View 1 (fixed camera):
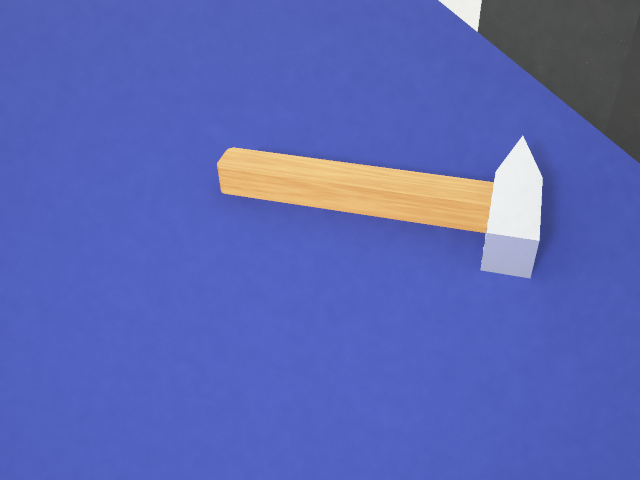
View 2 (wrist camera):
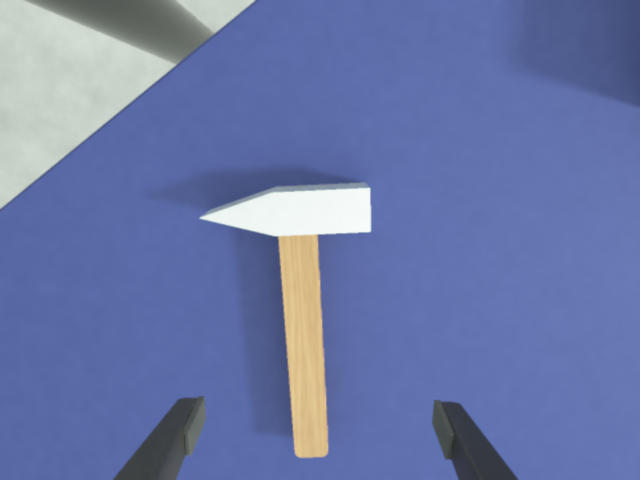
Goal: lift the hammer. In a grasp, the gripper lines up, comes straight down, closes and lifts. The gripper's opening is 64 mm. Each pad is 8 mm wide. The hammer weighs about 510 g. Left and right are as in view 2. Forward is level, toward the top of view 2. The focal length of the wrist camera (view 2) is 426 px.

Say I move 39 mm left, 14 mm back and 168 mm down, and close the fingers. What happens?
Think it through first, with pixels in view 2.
Open fingertips: (216, 266) and (311, 267)
Their height above the table: 9 mm
Way in: a finger hits the hammer at (311, 277).
Answer: A finger hits the hammer on the way in.
